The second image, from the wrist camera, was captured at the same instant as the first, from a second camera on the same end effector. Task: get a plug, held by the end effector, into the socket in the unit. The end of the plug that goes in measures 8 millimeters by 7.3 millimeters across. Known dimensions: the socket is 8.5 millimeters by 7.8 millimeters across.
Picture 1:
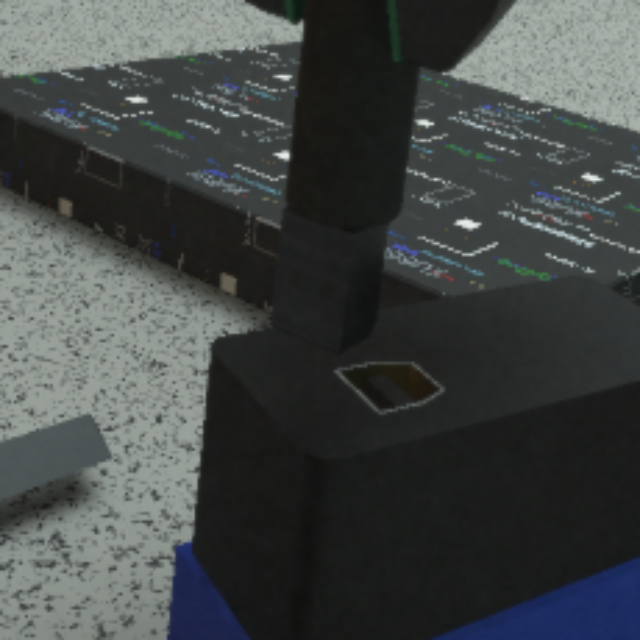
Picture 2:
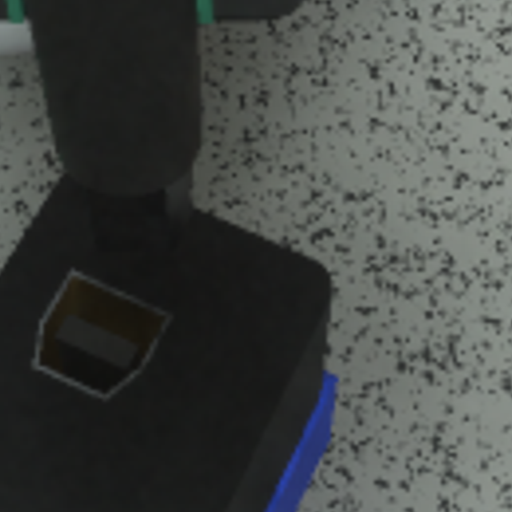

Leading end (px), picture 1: (328, 329)
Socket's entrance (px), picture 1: (392, 383)
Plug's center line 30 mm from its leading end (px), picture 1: (365, 17)
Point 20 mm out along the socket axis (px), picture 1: (417, 194)
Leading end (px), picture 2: (138, 211)
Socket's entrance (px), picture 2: (96, 337)
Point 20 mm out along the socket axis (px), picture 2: (73, 225)
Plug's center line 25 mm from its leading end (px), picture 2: (117, 38)
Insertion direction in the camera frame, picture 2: [-0.06, 0.54, 0.84]
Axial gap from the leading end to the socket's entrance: 7.4 mm
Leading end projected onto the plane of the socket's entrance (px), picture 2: (143, 251)
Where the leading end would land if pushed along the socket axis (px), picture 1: (320, 400)

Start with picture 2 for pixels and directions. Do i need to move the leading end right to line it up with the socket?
No

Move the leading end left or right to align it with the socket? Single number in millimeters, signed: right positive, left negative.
-4.8

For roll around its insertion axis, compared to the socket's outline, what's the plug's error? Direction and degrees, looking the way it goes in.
Counterclockwise 24°

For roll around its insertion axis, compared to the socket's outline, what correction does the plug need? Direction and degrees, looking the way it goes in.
Clockwise 24°

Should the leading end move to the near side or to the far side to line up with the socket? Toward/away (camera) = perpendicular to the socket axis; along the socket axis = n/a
Near side

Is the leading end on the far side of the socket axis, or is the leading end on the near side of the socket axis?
Far side

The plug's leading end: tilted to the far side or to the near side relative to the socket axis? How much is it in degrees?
0°
